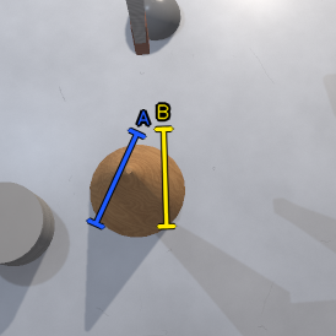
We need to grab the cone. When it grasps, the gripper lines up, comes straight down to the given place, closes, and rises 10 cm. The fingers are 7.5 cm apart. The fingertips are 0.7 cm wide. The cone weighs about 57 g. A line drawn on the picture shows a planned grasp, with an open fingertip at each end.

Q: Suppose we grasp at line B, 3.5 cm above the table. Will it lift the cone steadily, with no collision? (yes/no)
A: no
